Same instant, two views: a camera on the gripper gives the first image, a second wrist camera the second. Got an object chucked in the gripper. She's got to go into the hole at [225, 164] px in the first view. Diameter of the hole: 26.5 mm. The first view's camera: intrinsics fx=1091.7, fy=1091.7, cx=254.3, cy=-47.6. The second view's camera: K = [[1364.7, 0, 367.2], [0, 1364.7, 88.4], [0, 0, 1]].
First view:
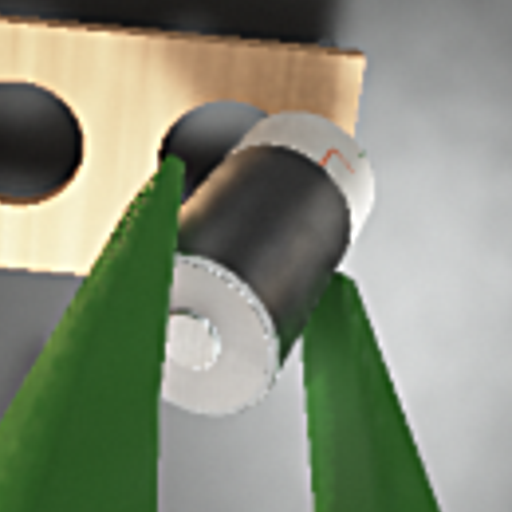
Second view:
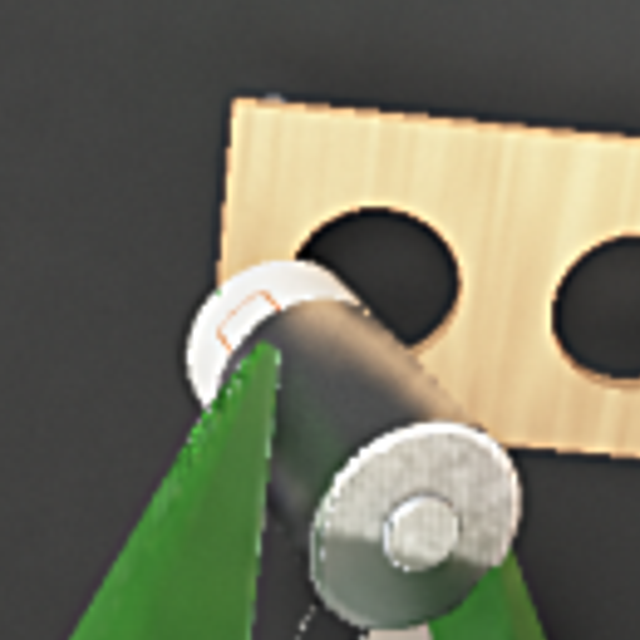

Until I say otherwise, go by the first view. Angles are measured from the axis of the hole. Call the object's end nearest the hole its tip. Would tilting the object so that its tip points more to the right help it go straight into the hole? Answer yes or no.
no
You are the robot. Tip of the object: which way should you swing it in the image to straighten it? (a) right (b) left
b
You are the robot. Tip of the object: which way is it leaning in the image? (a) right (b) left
a
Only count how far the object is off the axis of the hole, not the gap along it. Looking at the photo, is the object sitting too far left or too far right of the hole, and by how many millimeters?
Too far right, 15 mm
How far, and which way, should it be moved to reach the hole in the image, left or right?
15 mm left
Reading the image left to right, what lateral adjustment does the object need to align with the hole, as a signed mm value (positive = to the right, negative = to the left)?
-15 mm
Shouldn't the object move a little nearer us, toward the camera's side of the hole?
No
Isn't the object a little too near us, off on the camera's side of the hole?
Yes
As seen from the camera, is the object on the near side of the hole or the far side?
near
